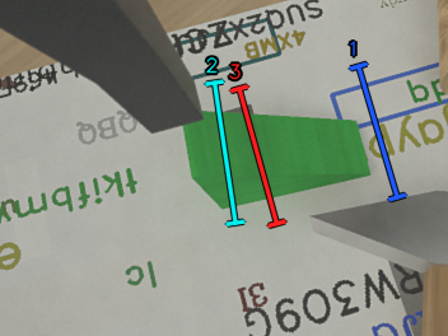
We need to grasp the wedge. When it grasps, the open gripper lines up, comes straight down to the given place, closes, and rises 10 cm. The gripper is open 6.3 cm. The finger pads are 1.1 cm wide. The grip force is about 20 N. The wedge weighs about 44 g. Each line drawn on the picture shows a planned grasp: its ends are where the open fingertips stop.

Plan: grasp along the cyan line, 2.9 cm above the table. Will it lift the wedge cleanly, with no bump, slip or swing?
Yes.
